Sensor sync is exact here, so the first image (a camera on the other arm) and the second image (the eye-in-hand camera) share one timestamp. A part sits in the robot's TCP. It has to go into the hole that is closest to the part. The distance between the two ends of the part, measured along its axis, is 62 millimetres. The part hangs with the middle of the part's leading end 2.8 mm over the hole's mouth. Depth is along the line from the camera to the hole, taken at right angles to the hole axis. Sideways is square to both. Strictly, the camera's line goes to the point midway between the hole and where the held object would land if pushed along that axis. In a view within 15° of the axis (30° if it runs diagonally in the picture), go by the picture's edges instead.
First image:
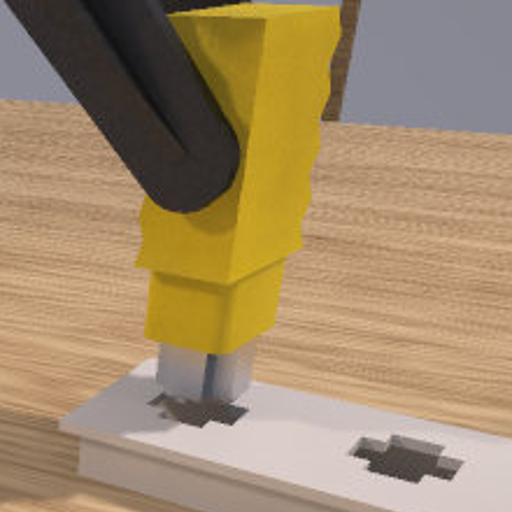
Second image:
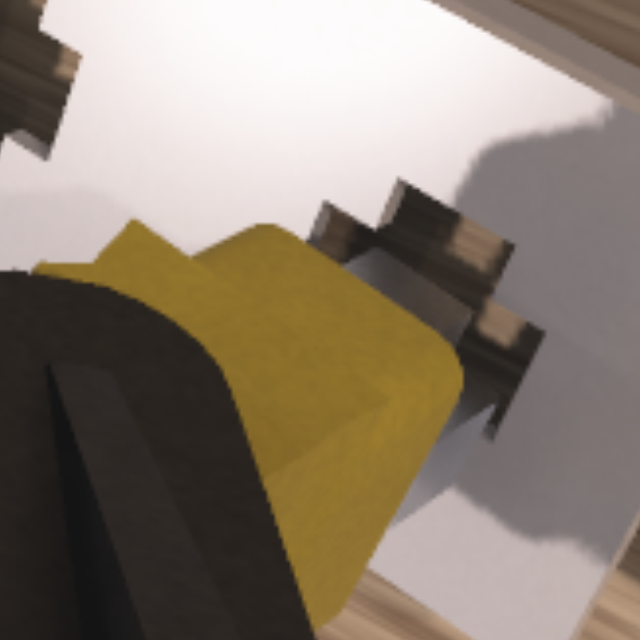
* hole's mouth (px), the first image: (198, 406)
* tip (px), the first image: (201, 387)
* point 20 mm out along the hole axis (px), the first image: (212, 300)
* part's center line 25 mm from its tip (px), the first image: (220, 251)
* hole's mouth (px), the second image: (406, 320)
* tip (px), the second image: (381, 369)
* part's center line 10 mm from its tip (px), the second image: (297, 422)
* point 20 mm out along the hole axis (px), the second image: (234, 417)
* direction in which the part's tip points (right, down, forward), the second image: [0.68, -0.32, 0.66]
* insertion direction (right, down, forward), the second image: [0.68, -0.30, 0.67]
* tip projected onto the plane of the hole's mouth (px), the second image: (403, 356)
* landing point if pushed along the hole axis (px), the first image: (199, 401)
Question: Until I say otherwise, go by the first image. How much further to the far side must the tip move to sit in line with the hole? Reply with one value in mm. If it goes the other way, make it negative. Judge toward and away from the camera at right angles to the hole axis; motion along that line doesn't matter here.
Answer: -2
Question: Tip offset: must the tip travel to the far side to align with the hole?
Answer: no
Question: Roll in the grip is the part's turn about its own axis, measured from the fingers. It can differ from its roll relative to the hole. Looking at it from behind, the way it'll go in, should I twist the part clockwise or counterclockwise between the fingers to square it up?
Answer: counterclockwise
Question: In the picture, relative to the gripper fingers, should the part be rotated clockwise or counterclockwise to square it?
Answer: It should be rotated counterclockwise.
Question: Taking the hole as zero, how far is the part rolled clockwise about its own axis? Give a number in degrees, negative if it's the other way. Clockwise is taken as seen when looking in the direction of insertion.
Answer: 3
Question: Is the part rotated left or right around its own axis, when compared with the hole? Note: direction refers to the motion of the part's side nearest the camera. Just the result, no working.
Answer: left
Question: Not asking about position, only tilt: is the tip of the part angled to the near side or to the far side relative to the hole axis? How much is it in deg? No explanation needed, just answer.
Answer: 1° to the near side
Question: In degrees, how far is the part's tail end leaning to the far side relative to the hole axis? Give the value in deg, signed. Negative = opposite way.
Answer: 1
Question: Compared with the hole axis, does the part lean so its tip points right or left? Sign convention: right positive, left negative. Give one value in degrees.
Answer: 0
